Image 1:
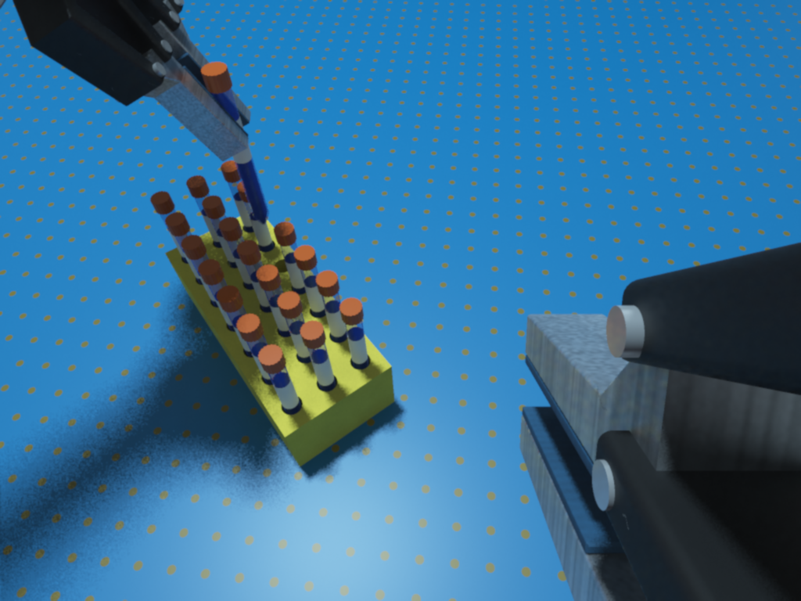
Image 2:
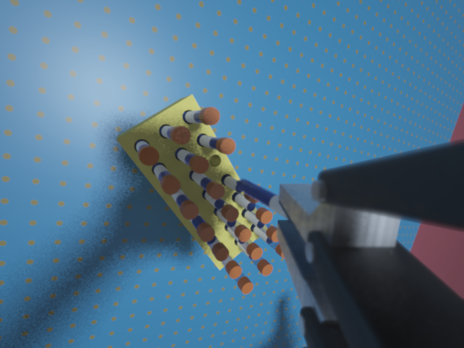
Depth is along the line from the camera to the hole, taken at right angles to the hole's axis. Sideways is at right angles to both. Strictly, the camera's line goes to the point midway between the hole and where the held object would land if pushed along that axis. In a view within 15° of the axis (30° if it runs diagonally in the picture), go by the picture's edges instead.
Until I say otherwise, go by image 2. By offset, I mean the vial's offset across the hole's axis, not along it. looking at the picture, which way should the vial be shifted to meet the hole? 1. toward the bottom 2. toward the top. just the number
2
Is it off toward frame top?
No
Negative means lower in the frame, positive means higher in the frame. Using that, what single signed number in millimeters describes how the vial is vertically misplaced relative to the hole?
-6.8 mm
